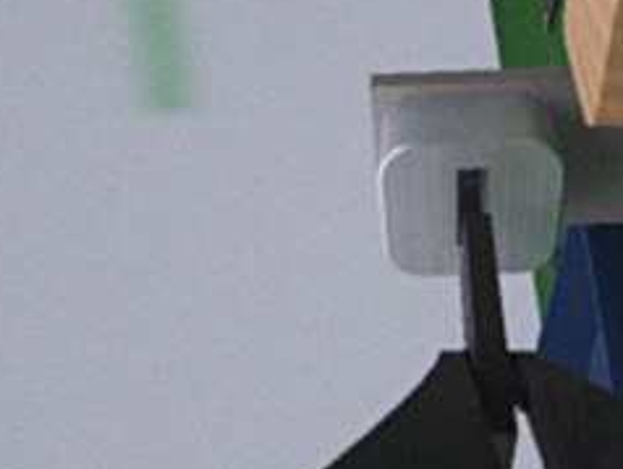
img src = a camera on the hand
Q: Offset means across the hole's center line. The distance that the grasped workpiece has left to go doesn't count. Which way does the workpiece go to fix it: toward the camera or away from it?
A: Toward the camera, 5.1 mm.

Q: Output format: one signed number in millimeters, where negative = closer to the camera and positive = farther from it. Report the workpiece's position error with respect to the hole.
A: 5.1

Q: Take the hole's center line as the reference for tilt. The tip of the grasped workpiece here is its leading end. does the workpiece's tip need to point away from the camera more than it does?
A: yes
